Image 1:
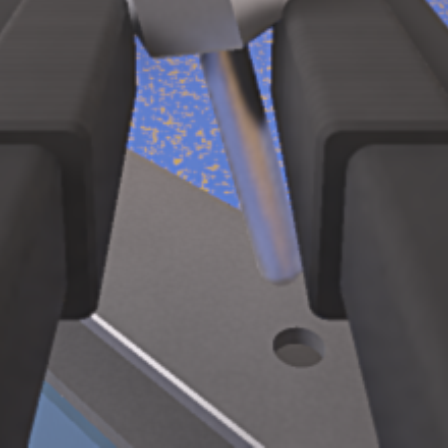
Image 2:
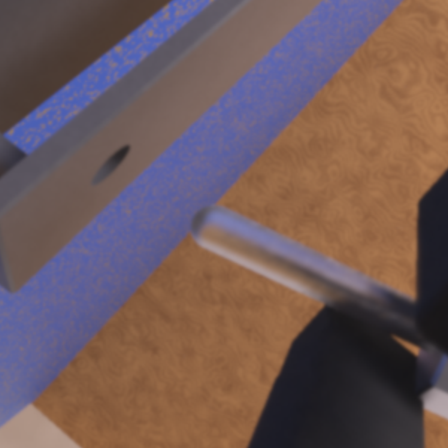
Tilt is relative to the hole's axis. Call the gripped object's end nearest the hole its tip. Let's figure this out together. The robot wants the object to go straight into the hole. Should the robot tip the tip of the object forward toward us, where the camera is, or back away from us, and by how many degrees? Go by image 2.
Forward toward us, 5 degrees.
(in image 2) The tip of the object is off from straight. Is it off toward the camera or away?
away
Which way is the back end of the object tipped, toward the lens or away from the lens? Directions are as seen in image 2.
Toward the lens
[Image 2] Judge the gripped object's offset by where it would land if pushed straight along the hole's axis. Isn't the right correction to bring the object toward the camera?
No
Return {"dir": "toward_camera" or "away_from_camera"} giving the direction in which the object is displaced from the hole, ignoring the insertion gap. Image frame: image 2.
{"dir": "toward_camera"}
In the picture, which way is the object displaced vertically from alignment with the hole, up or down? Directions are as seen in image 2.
Up
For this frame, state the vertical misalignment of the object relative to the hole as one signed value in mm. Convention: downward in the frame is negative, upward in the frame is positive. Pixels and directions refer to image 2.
+1 mm
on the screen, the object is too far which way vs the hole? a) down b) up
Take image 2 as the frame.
b
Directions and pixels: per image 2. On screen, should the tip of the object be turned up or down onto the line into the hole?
up
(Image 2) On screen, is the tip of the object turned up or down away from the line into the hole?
down
